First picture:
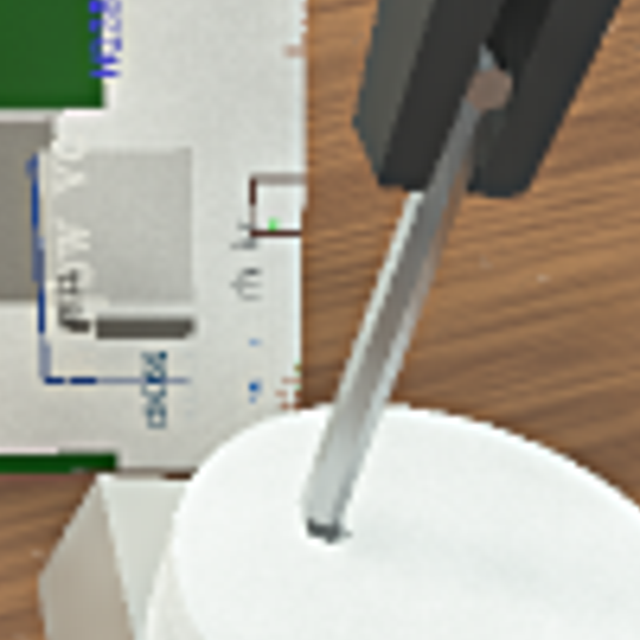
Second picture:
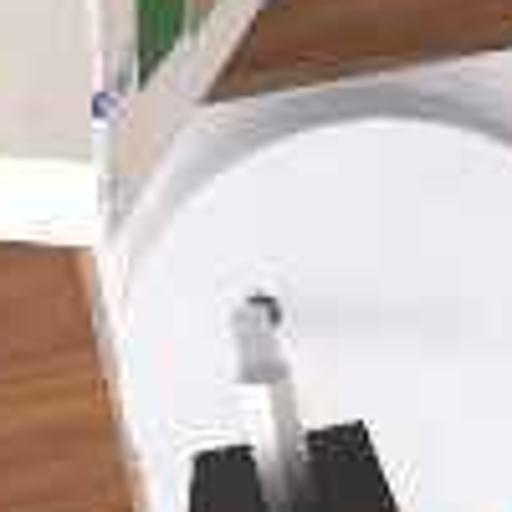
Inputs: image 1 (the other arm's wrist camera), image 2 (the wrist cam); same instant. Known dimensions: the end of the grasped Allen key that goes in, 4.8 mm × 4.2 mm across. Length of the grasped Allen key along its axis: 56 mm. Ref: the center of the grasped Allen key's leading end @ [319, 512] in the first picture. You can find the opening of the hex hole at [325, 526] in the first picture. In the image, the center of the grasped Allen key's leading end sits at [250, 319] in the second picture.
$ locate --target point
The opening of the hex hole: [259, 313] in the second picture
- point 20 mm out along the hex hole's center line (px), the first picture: [378, 376]
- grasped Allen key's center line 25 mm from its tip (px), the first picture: [390, 319]
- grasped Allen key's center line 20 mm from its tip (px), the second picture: [267, 397]
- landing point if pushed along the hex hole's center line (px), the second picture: [249, 313]
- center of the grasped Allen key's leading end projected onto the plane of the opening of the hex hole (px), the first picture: [315, 524]

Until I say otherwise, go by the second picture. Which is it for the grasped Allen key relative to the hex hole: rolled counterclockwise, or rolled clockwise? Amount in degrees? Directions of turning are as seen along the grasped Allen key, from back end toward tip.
Hard to tell from this view: probably between 10° clockwise and 21° counterclockwise. I'd look again from closer, or from another side.
